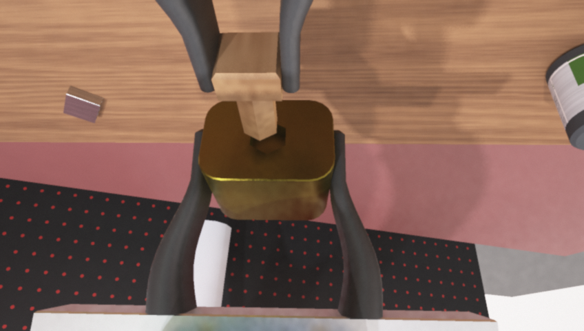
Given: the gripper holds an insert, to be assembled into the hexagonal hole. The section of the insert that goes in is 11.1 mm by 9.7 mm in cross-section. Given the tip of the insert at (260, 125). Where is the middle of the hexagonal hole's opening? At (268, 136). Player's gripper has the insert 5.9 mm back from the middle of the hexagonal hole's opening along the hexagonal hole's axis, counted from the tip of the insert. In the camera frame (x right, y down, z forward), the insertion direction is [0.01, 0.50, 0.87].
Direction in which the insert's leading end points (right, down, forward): [0.03, 0.51, 0.86]
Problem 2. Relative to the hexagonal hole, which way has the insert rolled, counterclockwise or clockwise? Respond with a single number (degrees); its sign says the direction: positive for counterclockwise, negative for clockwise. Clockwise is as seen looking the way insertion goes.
0
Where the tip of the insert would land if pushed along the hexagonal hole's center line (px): (262, 136)
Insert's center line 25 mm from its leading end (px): (250, 63)
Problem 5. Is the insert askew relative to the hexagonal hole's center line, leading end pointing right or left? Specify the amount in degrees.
Right, 1 deg
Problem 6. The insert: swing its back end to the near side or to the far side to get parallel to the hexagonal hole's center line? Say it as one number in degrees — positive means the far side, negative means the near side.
-1
